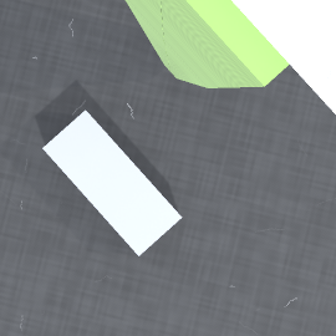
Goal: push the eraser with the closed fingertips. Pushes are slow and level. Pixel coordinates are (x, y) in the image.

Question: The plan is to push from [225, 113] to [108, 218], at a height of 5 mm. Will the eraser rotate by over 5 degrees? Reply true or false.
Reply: true
